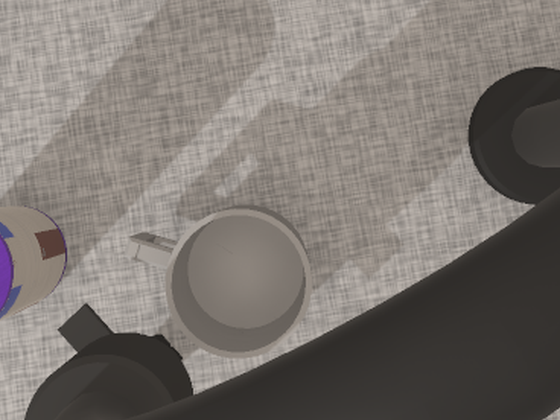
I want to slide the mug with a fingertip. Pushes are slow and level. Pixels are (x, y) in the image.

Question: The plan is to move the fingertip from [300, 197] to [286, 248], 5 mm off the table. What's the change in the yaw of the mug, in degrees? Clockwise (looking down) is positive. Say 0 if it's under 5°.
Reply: 18
